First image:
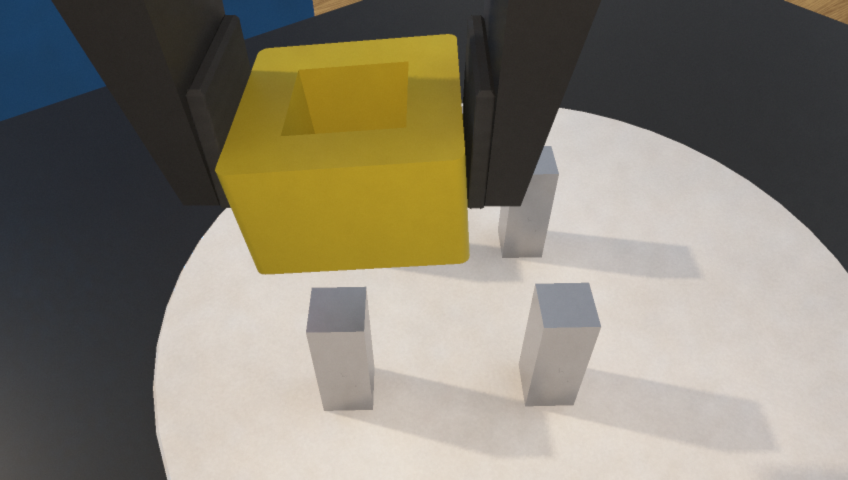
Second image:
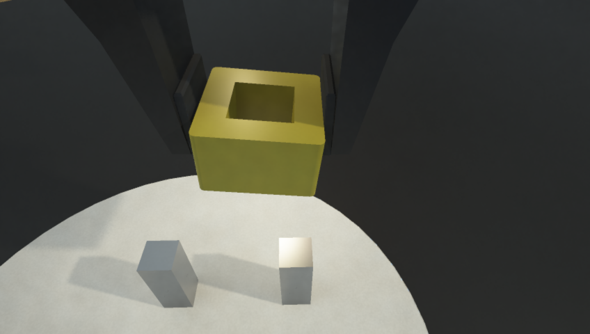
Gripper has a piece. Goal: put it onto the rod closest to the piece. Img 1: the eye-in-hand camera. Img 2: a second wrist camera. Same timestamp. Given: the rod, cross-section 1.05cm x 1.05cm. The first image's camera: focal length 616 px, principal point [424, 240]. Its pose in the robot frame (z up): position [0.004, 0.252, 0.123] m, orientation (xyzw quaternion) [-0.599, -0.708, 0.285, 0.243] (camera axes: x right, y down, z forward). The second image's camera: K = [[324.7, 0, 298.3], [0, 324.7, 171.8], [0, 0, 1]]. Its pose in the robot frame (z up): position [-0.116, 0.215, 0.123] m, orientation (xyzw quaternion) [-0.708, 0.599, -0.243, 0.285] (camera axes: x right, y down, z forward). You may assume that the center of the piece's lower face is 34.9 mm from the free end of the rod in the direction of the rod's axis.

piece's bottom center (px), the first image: [368, 198]
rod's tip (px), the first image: [337, 308]
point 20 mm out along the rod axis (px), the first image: [325, 233]
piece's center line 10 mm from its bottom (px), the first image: [357, 139]
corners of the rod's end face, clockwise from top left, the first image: [311, 287], [366, 286], [364, 331], [305, 332]
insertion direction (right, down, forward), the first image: [0.00, 0.69, 0.72]
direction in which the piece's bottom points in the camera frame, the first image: [0.08, 0.69, 0.72]
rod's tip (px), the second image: [295, 251]
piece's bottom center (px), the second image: [262, 154]
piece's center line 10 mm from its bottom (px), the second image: [262, 123]
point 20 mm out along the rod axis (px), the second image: [295, 214]
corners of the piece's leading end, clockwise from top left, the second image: [218, 119], [311, 126], [315, 197], [198, 191]
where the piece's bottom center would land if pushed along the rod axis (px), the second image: [270, 231]
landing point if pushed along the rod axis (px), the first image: [380, 343]
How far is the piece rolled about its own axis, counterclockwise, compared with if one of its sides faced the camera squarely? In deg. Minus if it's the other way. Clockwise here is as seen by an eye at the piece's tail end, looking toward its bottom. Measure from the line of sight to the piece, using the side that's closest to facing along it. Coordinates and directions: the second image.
-4
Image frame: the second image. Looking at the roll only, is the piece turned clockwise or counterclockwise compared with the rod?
clockwise
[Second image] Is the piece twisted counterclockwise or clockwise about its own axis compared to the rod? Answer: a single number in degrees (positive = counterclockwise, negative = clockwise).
-2
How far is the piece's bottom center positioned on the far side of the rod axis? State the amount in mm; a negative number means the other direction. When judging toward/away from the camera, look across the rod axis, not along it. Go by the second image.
8.5
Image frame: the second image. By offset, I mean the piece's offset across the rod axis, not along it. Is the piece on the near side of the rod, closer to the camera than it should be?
No
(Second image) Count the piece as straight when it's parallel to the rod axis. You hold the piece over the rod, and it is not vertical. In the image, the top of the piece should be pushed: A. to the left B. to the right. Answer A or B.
A
